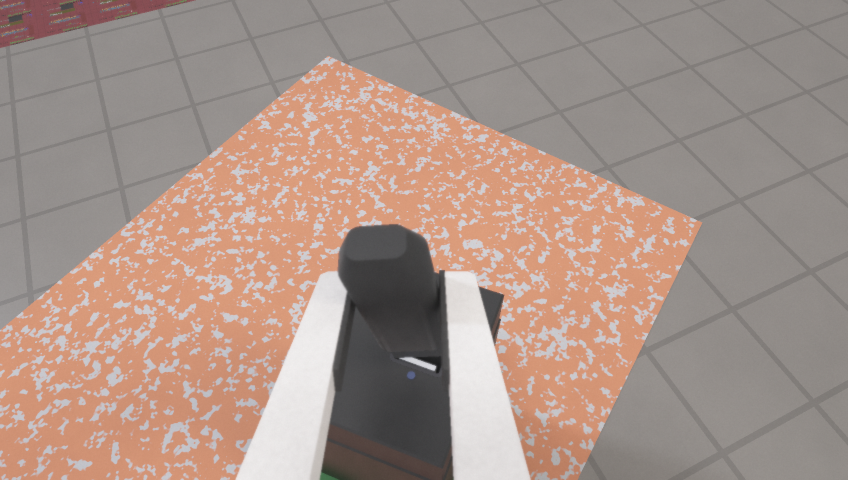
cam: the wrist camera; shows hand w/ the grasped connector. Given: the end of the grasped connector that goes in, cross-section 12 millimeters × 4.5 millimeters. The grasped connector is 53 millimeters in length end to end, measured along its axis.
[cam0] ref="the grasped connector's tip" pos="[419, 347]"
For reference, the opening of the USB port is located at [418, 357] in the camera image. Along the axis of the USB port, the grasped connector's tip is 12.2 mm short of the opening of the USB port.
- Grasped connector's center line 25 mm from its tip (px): [403, 308]
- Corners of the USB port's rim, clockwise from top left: [400, 341], [444, 357], [438, 374], [392, 357]
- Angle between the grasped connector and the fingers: 59 degrees
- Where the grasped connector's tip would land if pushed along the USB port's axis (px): [419, 369]

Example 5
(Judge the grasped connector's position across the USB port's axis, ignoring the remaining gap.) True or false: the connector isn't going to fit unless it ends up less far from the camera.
False

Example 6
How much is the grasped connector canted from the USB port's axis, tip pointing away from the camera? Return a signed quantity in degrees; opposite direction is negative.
7

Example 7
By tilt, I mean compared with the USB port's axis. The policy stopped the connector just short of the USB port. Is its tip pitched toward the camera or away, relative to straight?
Its tip is pitched away from the camera.

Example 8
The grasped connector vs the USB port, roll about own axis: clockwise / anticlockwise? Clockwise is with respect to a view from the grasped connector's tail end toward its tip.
Anticlockwise

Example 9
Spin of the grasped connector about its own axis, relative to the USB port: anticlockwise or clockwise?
Anticlockwise

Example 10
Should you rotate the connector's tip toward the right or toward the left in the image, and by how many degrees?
Toward the left, 7°

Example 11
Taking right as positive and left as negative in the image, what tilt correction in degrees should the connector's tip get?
-7°
